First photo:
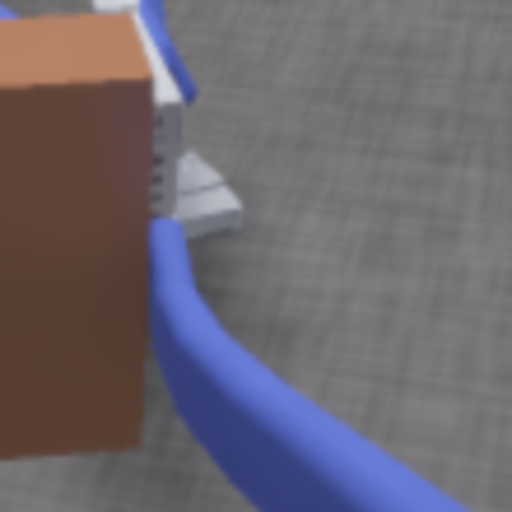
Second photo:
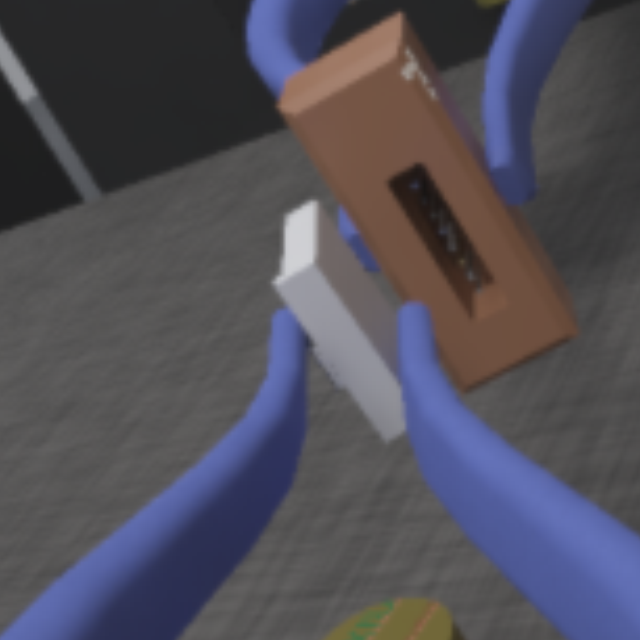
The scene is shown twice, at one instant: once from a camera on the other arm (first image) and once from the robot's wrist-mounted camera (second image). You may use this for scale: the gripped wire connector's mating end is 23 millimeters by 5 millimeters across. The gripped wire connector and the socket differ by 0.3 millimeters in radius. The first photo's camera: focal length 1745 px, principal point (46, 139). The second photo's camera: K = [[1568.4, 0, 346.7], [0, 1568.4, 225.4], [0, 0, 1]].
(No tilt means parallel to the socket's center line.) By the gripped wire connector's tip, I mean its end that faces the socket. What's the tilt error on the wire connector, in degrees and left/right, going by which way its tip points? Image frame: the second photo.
3° left
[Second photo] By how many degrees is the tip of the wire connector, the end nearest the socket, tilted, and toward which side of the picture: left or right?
3° to the left
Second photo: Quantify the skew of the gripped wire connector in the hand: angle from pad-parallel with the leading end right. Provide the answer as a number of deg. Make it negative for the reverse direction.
0
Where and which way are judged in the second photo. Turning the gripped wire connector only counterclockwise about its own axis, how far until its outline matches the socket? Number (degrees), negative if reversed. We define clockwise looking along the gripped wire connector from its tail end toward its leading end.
-2
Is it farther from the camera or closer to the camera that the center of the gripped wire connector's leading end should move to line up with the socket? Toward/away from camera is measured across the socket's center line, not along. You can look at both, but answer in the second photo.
closer
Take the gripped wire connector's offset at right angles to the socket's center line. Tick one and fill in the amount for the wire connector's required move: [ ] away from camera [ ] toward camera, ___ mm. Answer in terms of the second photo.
Toward camera, 5 mm
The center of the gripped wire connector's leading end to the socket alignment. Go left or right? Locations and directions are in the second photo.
right
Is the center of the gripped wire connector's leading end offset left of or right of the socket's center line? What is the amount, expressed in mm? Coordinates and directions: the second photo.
13 mm left
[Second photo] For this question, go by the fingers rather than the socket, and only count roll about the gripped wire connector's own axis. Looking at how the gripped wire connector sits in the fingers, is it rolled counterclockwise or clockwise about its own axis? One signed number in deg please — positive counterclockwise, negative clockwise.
+30
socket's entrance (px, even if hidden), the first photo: (37, 221)
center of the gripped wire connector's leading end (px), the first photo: (156, 189)
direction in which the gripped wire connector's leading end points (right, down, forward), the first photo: [0.18, 0.49, -0.85]
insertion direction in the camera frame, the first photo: [0.12, 0.51, -0.85]
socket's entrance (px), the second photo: (448, 243)
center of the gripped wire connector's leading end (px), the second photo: (347, 275)
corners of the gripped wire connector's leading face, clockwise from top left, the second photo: (284, 217), (316, 197), (408, 331), (377, 350)
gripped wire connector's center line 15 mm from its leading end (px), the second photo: (349, 319)
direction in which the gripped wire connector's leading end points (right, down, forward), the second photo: [-0.01, -0.34, 0.94]
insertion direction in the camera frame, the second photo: [0.04, -0.35, 0.94]
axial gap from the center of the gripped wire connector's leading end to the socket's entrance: 1 mm
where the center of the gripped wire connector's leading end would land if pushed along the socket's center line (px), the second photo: (347, 273)
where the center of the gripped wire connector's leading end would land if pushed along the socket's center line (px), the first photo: (157, 191)
